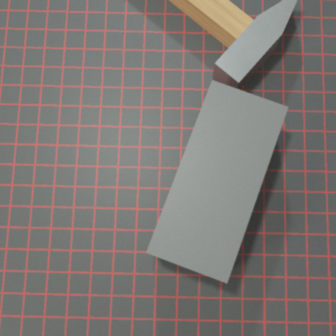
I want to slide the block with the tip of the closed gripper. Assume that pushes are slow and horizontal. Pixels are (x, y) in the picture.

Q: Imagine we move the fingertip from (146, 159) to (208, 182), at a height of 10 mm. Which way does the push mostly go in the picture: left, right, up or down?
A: right

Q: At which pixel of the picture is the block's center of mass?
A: (216, 181)

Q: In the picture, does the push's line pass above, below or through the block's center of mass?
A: Through it

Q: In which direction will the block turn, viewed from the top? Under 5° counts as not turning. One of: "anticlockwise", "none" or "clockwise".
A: none
